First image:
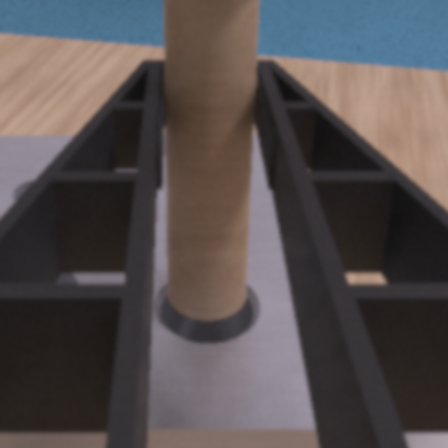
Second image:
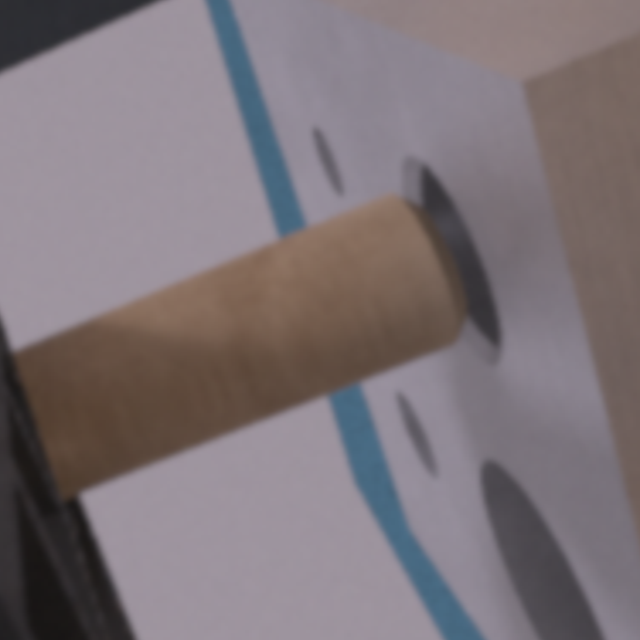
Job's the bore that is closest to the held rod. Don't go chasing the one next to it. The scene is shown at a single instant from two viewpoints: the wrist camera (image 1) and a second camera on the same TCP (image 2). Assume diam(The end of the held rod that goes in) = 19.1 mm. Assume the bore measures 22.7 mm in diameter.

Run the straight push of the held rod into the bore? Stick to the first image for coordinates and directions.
Yes. It's lined up and straight, so slide it straight in.
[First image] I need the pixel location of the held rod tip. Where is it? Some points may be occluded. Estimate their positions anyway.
(206, 298)
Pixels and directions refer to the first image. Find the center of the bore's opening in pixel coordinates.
(207, 304)
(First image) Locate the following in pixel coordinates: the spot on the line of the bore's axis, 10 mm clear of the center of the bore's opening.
(207, 271)
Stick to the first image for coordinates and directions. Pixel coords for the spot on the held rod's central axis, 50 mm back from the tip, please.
(209, 116)
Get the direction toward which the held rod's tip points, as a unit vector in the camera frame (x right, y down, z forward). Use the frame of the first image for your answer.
[0.00, 0.90, 0.43]
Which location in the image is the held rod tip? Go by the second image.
(436, 262)
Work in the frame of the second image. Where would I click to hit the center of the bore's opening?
(449, 261)
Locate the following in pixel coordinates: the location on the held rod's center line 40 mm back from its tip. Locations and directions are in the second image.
(111, 395)
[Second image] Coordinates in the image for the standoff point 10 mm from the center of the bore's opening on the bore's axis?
(364, 295)
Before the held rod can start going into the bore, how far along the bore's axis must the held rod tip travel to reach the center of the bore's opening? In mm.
1.1 mm
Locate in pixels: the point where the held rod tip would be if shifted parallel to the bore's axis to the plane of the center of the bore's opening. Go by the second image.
(446, 259)
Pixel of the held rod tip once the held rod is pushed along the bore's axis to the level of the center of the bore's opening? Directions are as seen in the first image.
(206, 302)
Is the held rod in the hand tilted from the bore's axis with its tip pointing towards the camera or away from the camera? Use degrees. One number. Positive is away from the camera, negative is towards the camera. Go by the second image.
0
